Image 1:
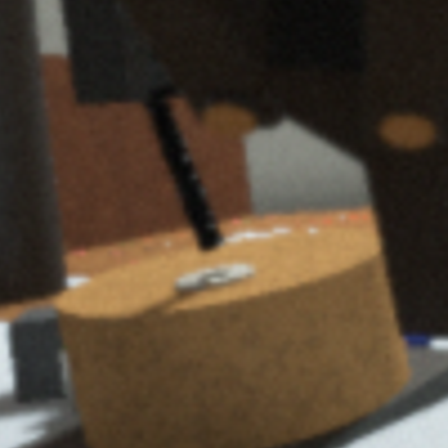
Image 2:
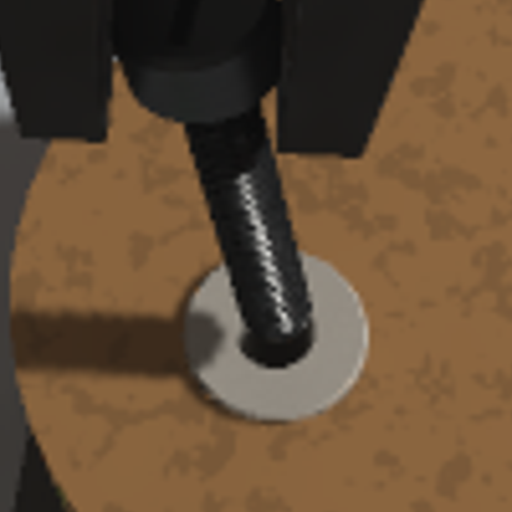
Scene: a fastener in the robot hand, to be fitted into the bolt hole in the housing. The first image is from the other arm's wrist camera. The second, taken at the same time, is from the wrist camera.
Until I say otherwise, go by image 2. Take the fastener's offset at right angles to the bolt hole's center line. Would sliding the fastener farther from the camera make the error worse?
No
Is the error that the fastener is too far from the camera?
No
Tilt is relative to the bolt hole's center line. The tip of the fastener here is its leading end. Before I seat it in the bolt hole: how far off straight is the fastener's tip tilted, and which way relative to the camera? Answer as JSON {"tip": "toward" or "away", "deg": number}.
{"tip": "toward", "deg": 7}
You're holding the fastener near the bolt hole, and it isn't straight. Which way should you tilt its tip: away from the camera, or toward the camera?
away
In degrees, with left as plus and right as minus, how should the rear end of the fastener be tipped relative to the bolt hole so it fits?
-7°
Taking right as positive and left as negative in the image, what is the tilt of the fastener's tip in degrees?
7°
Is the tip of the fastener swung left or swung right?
It's swung right.
